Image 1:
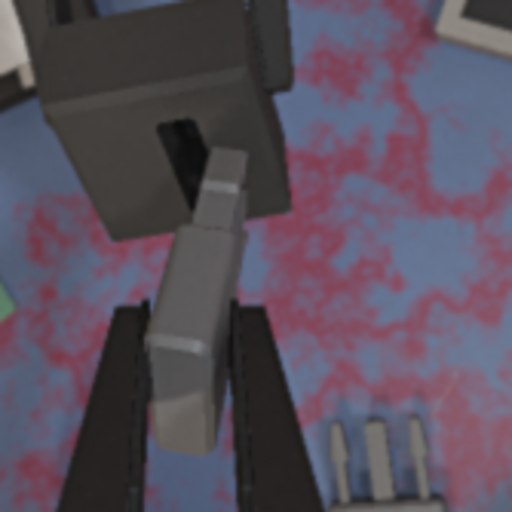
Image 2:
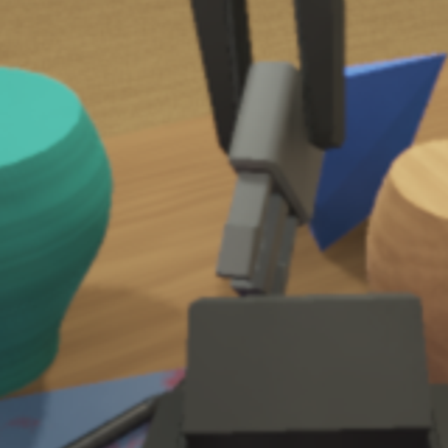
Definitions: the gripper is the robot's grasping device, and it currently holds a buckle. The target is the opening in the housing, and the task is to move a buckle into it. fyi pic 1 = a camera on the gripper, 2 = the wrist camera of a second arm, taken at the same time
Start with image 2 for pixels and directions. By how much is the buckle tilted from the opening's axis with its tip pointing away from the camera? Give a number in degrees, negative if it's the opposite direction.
7
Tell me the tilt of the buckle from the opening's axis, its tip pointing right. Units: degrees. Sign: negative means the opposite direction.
-11
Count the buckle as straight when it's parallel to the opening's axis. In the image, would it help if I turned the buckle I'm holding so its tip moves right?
Yes
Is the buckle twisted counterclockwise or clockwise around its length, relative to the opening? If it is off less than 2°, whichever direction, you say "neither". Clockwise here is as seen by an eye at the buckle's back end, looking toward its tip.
clockwise
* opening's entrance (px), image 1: (192, 168)
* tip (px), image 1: (230, 195)
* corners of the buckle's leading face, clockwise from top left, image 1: (211, 146), (247, 151), (247, 239), (214, 234)
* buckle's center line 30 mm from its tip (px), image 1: (188, 366)
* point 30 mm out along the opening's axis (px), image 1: (196, 338)
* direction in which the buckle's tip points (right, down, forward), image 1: [0.20, -0.63, 0.75]
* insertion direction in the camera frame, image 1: [-0.02, -0.68, 0.73]
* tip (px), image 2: (249, 295)
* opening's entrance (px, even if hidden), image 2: (287, 336)
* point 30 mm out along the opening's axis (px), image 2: (285, 166)
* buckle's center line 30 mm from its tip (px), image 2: (286, 125)
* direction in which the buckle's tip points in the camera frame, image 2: [-0.18, 0.90, -0.40]
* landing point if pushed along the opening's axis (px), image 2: (249, 337)
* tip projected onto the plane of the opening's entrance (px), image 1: (228, 160)
